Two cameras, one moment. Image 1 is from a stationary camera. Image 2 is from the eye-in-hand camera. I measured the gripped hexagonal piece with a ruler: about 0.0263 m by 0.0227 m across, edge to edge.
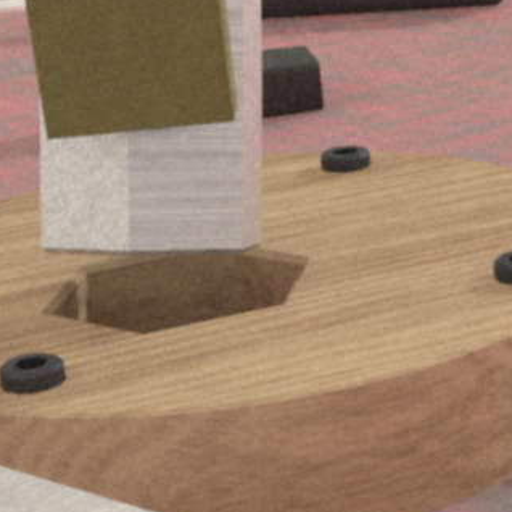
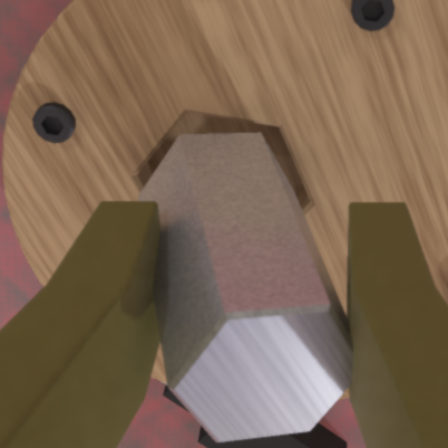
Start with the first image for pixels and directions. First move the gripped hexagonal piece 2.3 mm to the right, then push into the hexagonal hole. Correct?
No. Swing the gripped hexagonal piece's rear end 6.9° to the left and 14.3° toward the viewer, pivoting on its tip. Twist it 3.6° clockwise, as seen from its rear end. Then make that move, and slide it straight in.
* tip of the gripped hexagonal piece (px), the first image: (153, 250)
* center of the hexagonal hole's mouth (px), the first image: (178, 284)
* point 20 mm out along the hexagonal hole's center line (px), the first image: (157, 114)
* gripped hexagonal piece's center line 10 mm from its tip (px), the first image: (153, 162)
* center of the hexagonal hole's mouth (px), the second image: (224, 190)
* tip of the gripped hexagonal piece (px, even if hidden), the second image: (217, 191)
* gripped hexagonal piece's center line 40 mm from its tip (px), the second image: (264, 355)
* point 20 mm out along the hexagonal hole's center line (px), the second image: (210, 252)
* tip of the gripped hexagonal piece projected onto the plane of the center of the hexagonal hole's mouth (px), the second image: (220, 178)
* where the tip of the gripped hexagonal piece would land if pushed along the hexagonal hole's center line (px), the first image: (158, 287)
